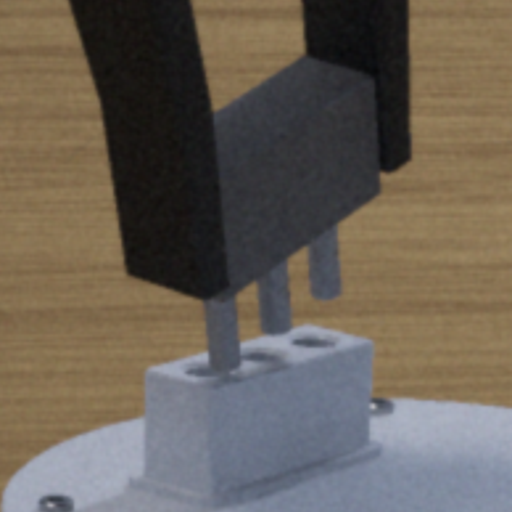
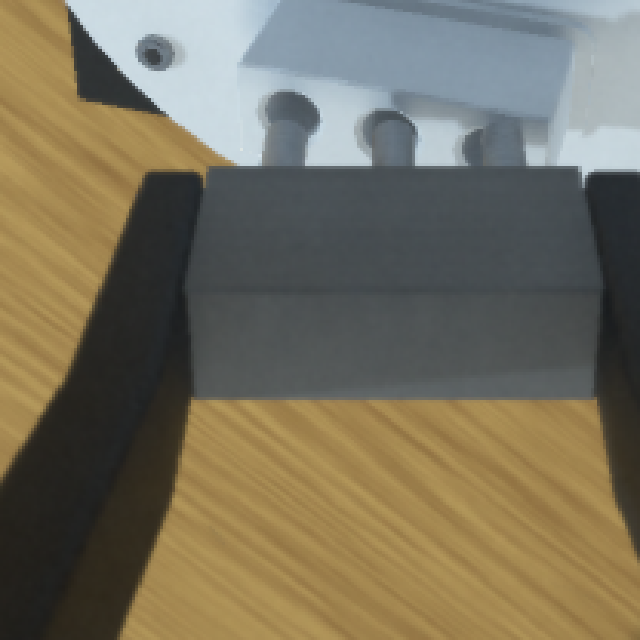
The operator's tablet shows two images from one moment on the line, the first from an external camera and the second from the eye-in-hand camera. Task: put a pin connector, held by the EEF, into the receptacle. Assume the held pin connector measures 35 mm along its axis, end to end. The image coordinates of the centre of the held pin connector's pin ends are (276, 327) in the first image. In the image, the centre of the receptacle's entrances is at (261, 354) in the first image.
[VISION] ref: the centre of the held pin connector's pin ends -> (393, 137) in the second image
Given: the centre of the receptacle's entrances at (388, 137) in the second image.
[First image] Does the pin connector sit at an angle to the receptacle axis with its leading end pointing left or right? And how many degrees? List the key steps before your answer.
Leading end at (276, 327)
30 mm back along its center line: (261, 146)
If it were straight, that would be at (283, 127)
The difference has a component of 20.6 px left
At about 6.94 px/mm, that's 20.6 / 6.94 = 3.0 mm
Its rear end leans asin(3.0 / 30) = 6° that way, so its leading end points right
Final answer: right, 6°
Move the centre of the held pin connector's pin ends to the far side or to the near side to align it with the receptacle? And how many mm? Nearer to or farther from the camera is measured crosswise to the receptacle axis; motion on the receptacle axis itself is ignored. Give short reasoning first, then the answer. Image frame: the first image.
The first image: leading end at (276, 327), receptacle at (261, 354)
The second image: leading end at (393, 137), receptacle at (388, 137)
Let g be the gap along the axis, d the offset away from the first image's camera, and s the offset to the right in the first image
s ≈ 2.1 mm
In the first image it looks 4.0 mm out along the axis: 0.96 g + 0.26 d = 4.0
In the second image it looks 0.5 mm across the axis (right is positive): -0.52 d - 0.85 s = 0.5
Solving: g = 5.4 mm, d = -4.4 mm
Final answer: far side, 4.4 mm
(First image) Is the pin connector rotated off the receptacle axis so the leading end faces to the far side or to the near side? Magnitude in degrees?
far side, 16°
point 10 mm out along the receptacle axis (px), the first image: (263, 288)
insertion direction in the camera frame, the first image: [-0.03, 0.96, 0.27]
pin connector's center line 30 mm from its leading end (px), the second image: (393, 312)
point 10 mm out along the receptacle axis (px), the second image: (363, 191)
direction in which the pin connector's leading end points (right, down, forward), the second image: [0.00, -0.47, 0.88]
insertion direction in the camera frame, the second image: [0.27, -0.53, 0.80]
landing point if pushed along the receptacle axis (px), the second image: (406, 110)
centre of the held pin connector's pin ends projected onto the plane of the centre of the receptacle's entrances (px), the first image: (275, 362)
